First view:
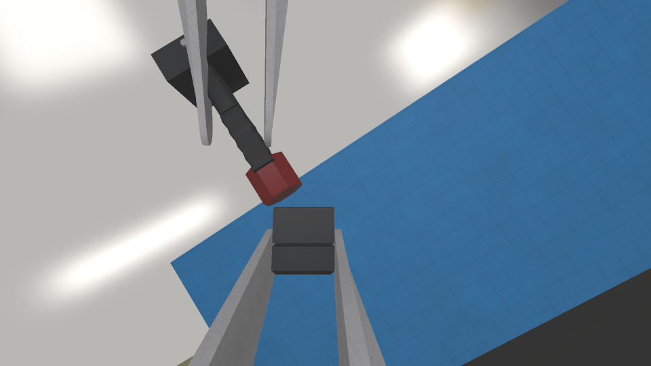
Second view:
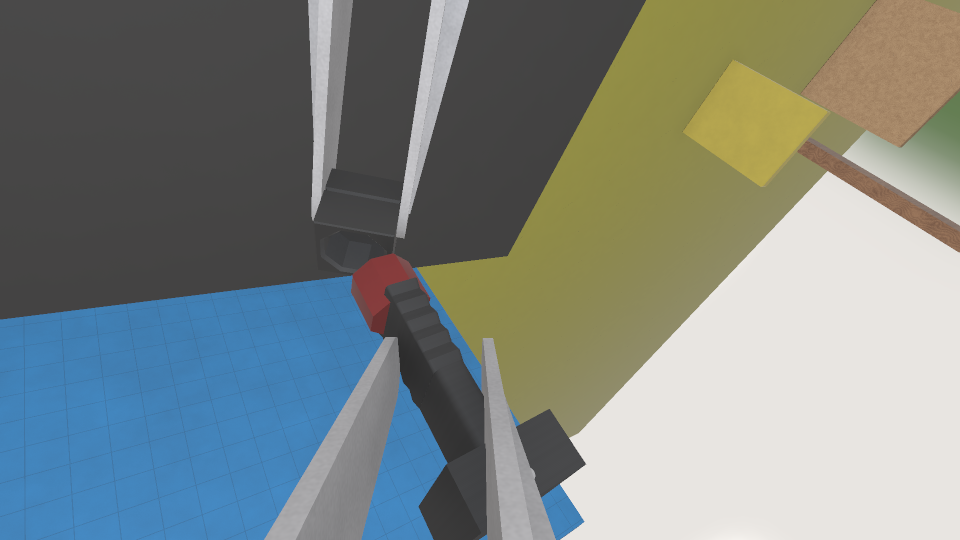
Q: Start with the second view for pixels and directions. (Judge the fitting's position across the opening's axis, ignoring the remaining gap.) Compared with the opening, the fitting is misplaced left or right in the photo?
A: Right
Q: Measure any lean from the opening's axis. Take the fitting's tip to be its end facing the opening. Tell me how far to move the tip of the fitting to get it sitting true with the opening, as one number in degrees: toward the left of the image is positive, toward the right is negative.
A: -33°
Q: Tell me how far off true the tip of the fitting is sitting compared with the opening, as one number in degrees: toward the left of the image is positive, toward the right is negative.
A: 33°
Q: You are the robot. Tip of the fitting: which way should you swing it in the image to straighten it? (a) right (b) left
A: a
